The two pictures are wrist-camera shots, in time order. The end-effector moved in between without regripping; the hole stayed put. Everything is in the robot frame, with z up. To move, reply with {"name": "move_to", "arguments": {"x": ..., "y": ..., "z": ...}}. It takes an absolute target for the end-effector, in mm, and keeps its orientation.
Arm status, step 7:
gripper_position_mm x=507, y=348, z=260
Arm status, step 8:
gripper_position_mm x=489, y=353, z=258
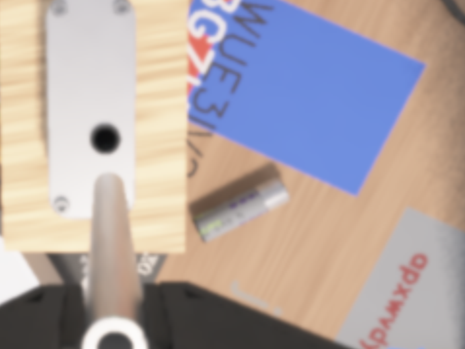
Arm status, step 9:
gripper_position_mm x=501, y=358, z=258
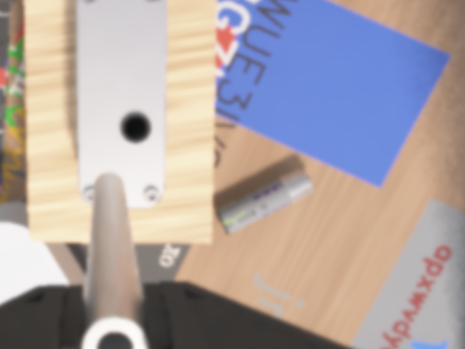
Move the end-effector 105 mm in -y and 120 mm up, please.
{"name": "move_to", "arguments": {"x": 501, "y": 253, "z": 378}}
